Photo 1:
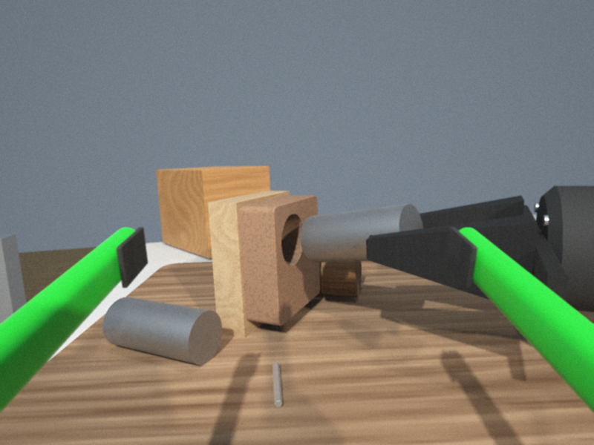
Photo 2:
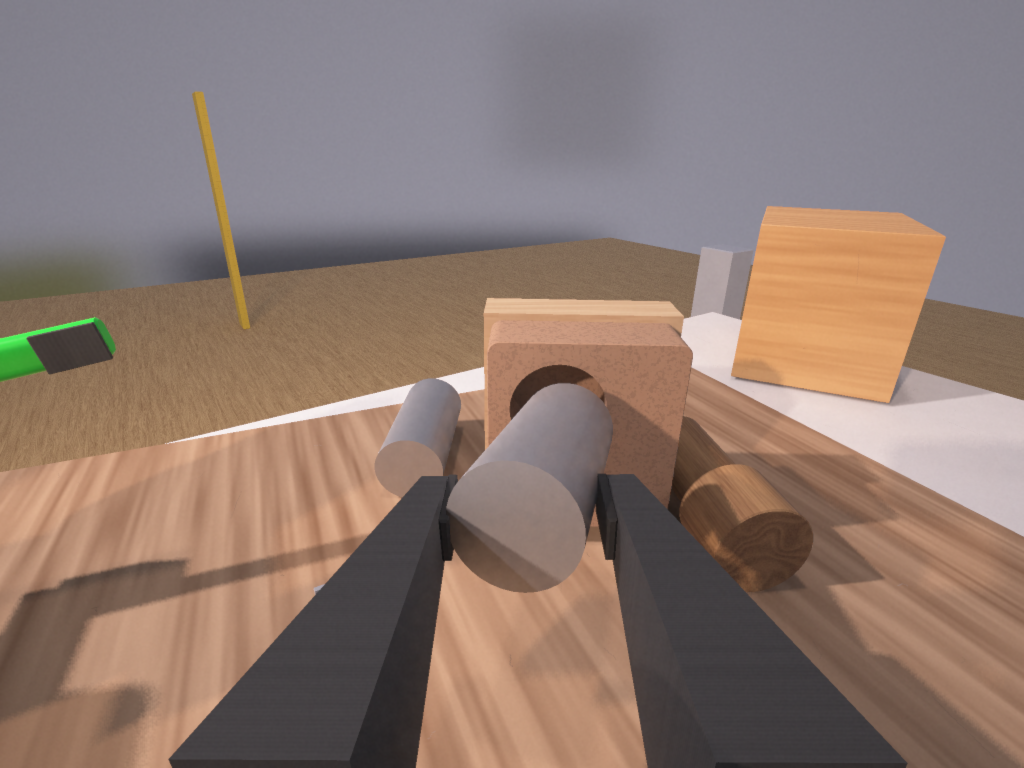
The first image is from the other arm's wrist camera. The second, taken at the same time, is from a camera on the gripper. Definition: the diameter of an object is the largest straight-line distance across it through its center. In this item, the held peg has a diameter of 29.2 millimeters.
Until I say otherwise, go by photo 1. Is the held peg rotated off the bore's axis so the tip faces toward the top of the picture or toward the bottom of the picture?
down
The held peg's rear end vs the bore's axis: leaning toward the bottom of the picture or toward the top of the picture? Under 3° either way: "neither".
up
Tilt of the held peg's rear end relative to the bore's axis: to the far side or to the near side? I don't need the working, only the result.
near side
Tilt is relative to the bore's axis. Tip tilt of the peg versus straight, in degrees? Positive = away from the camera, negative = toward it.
+16°
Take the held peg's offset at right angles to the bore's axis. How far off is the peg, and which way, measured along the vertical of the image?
1.3 mm toward the top
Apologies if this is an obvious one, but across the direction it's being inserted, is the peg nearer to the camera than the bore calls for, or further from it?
further
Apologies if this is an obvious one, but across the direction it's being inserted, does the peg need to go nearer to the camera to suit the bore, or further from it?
nearer
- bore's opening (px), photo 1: (293, 239)
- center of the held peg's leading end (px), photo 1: (315, 239)
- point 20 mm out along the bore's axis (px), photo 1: (322, 241)
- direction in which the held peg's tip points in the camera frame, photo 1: [-0.76, 0.09, 0.65]
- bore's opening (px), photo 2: (558, 409)
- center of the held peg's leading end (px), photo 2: (566, 428)
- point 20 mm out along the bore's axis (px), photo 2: (562, 439)
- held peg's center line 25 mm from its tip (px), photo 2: (550, 457)
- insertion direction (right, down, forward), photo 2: [0.02, -0.41, 0.91]
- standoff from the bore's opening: 14.6 mm
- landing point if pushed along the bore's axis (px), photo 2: (562, 407)
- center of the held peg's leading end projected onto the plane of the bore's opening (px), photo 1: (294, 237)
